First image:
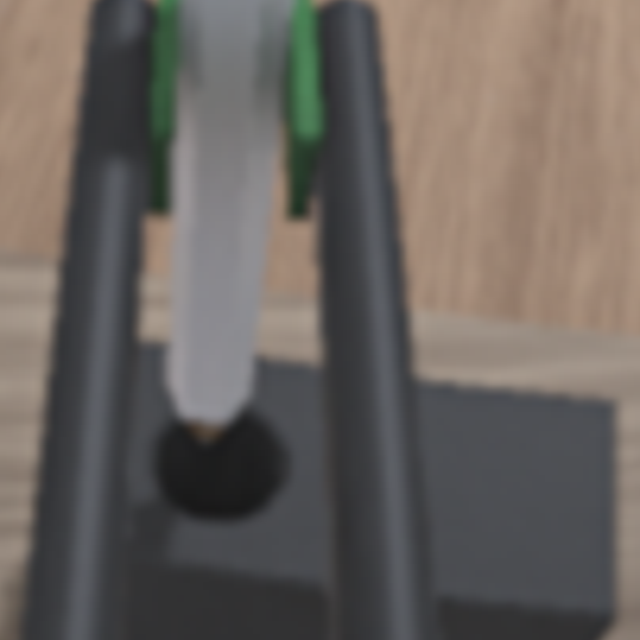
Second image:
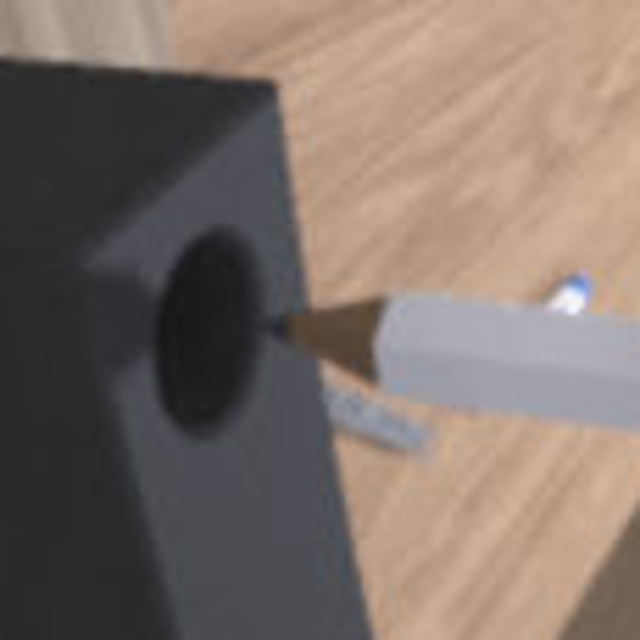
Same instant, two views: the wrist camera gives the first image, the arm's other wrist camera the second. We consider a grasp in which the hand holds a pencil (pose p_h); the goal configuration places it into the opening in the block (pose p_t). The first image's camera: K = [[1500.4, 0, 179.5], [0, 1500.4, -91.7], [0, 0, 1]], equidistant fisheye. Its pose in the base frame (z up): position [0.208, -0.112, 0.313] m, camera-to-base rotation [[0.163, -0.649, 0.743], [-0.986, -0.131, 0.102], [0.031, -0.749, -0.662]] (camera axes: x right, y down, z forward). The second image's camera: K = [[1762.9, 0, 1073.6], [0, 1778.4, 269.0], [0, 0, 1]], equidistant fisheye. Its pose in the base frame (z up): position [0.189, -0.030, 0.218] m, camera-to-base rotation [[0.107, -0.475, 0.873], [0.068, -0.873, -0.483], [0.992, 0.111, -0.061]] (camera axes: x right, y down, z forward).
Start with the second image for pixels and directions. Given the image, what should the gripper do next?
It's lined up and straight, so push it straight in.

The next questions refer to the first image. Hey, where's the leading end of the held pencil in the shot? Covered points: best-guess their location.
(205, 440)

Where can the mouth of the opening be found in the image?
(218, 461)

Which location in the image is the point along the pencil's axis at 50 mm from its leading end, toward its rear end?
(222, 204)

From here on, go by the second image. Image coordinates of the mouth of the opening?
(212, 334)

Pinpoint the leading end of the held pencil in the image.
(265, 325)

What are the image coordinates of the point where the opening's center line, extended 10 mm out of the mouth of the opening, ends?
(310, 349)

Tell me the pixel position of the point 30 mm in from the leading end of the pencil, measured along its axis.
(590, 368)

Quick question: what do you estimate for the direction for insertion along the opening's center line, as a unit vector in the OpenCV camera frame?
[-0.99, -0.11, 0.06]

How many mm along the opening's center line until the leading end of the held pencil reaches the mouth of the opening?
6.0 mm

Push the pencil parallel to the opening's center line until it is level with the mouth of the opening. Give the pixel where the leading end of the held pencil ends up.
(206, 316)

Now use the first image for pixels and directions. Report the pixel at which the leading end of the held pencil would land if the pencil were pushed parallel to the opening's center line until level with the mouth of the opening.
(203, 462)

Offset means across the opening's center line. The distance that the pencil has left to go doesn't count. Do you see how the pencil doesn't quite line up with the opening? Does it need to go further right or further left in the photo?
It needs to go further right.

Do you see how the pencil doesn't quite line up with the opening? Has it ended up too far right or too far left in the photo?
It's ended up too far left.
